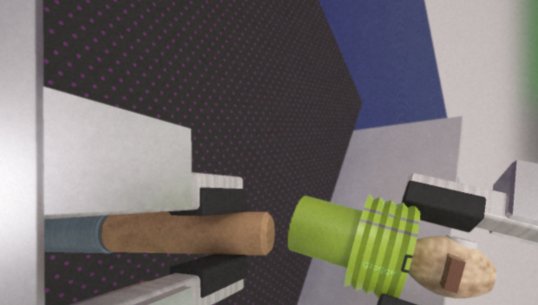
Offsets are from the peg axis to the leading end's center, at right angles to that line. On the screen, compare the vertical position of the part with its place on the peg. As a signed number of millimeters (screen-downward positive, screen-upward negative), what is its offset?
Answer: -3.9 mm
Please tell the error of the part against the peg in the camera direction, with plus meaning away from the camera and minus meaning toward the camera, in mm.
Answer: +3.7 mm
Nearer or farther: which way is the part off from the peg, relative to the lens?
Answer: Farther
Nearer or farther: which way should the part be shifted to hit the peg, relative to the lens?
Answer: Nearer
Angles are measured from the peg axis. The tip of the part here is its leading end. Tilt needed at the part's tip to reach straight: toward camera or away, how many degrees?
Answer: Toward, 6°
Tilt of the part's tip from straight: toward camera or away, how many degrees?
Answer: Away, 6°
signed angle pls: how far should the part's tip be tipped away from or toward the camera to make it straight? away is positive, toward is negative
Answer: -6°
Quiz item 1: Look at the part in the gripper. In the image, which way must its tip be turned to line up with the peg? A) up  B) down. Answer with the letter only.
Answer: B
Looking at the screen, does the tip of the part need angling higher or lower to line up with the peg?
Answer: Lower
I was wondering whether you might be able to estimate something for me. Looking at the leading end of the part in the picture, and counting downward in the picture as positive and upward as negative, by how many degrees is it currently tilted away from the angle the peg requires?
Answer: -16°
